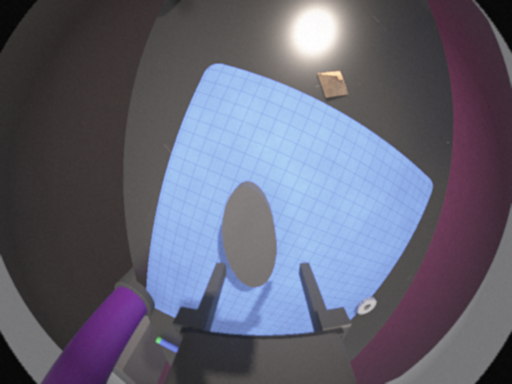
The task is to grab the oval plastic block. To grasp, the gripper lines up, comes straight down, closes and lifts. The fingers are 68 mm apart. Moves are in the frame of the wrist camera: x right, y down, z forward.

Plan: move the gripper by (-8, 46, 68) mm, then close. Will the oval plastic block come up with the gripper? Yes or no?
No

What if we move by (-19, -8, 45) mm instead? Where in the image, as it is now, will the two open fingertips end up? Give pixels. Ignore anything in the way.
(216, 245) and (274, 246)

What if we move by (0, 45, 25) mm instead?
(231, 293) and (291, 293)

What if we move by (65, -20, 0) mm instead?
(296, 247) and (360, 242)

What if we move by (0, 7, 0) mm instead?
(226, 274) and (298, 274)

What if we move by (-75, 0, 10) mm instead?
(160, 257) and (220, 263)

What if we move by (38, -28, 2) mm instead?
(266, 239) and (337, 236)
